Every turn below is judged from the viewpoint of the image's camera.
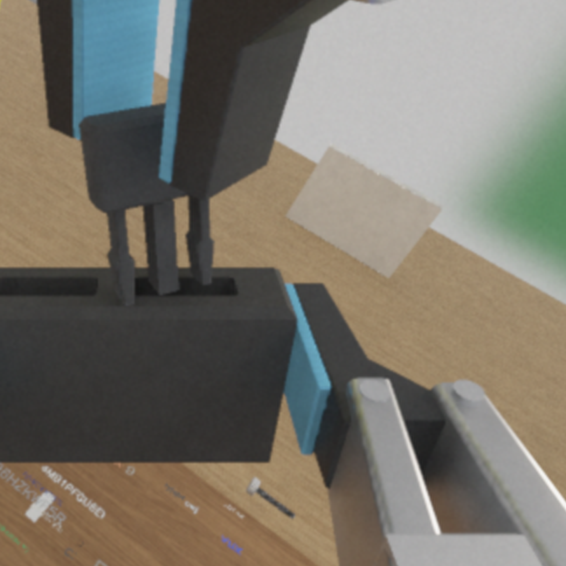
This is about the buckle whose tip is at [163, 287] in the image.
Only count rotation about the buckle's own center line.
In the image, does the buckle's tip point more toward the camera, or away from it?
away
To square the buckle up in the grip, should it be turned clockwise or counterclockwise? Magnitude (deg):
28° counterclockwise
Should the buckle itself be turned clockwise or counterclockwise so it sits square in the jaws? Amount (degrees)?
28° counterclockwise
